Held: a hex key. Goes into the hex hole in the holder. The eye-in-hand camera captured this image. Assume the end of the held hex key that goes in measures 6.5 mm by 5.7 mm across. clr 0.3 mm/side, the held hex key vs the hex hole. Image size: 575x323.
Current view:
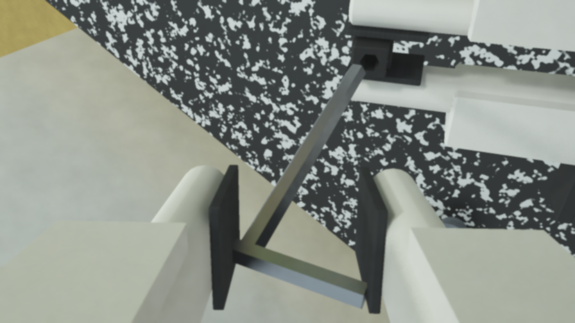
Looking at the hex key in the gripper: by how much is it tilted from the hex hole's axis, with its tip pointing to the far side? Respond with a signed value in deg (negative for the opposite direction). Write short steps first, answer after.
Tip at [357, 71]
50 mm back along its center line: [302, 162]
If it were straight, that would be at [337, 151]
The difference has a component of 21.0 px to the far side
At about 2.86 px/mm, that's 21.0 / 2.86 = 7.3 mm
Its tail end leans asin(7.3 / 50) = 8° that way, so its tip points to the near side
So: -8

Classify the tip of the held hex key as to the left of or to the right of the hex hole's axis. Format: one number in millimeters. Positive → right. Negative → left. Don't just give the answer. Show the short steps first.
Tip at [357, 71], hex hole at [369, 62]
Gap along the axis ≈ 7.8 mm
Pushed straight in, it lands at [359, 61]
Its miss has a component of 9.8 px left
Scale that way ≈ 2.76 px/mm
Offset = 9.8 / 2.76 = 3.6 mm
So: -3.6
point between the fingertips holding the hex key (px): [297, 208]
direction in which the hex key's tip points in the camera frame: [0.41, -0.64, 0.65]
